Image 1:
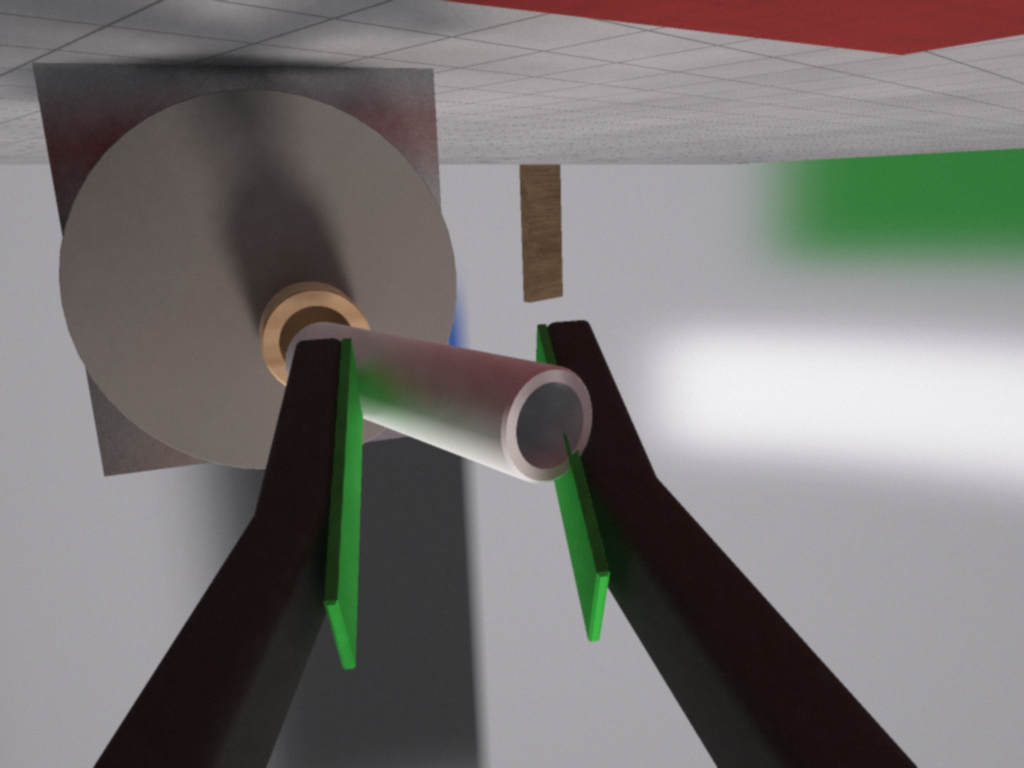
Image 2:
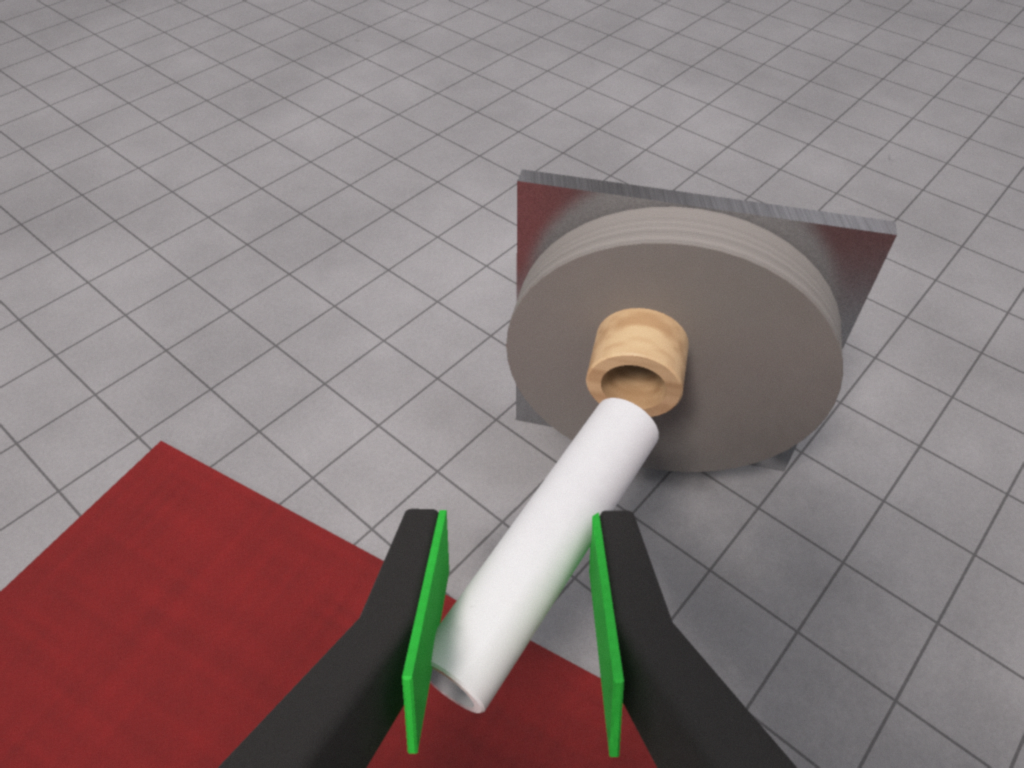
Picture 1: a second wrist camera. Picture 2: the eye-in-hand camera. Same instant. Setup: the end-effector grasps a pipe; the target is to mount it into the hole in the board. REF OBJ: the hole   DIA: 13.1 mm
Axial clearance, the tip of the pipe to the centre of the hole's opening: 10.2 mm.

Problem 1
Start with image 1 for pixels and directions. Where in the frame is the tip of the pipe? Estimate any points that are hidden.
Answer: (323, 360)
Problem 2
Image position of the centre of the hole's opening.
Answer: (317, 342)
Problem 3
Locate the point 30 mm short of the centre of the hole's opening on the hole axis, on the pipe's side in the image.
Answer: (336, 378)
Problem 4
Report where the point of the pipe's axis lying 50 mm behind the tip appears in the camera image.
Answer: (506, 413)
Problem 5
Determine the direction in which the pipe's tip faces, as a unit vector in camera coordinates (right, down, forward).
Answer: [-0.61, -0.14, 0.78]
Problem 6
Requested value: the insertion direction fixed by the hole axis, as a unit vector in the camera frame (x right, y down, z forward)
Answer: [-0.32, -0.22, 0.92]
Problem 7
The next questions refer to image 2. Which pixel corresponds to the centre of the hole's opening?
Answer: (633, 387)
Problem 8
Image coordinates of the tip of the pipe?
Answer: (627, 423)
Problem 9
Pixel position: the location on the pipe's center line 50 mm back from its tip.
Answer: (477, 643)
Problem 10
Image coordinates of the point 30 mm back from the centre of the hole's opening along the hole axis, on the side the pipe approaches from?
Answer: (609, 515)
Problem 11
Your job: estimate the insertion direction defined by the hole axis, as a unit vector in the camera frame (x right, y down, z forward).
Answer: [0.24, -0.74, 0.63]
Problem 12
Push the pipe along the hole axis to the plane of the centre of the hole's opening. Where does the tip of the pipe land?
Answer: (634, 383)
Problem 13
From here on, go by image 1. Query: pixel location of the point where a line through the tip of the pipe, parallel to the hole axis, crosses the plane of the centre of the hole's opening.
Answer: (317, 349)
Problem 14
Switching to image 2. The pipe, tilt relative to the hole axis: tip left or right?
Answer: Right
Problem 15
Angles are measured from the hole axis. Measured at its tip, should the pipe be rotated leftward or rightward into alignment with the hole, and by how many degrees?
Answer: Leftward, 19.2°
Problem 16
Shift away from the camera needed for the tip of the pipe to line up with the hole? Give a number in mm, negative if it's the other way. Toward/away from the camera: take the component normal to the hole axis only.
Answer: 1.3
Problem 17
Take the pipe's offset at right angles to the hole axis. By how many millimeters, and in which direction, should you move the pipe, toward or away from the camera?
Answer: 1.3 mm away from the camera
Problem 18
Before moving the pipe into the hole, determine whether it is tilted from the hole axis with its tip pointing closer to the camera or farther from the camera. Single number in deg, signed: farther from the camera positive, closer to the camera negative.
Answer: -1.6
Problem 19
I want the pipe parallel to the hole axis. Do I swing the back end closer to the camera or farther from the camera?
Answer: Closer
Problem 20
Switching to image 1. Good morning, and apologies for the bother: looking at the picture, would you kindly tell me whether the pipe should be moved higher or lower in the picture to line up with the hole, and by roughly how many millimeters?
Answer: Higher, by 1.3 mm
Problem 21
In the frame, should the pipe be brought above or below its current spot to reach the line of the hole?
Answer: Above
